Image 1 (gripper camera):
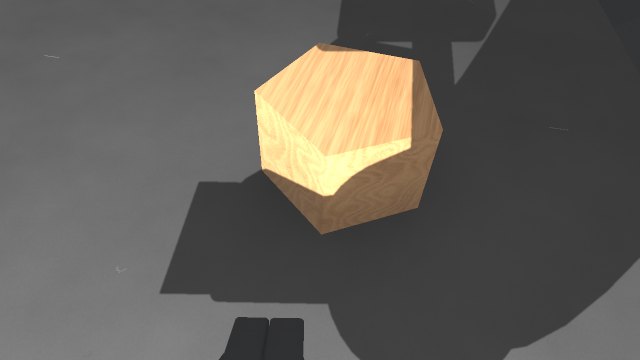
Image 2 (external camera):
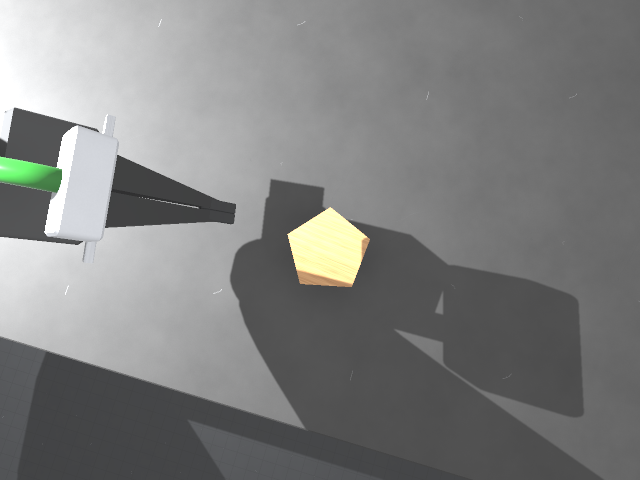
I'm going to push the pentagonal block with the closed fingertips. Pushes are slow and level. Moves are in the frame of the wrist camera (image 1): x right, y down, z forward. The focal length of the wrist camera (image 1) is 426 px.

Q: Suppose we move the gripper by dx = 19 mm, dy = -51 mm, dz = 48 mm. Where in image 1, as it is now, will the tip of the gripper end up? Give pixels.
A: [334, 152]

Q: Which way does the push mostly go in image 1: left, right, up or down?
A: up

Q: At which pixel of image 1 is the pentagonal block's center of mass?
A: [347, 134]

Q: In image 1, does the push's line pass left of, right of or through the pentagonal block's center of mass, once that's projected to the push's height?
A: Through it

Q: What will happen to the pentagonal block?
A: It slides along with almost no turn.

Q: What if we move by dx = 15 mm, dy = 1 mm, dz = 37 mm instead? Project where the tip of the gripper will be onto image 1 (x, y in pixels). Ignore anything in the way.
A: [322, 296]

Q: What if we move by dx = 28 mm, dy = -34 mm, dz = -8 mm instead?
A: [376, 204]

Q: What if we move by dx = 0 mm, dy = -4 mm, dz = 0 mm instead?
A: [269, 317]

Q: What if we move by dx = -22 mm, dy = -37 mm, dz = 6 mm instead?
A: [193, 193]

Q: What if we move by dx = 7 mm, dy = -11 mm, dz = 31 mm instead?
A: [301, 267]

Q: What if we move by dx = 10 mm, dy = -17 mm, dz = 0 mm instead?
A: [305, 268]
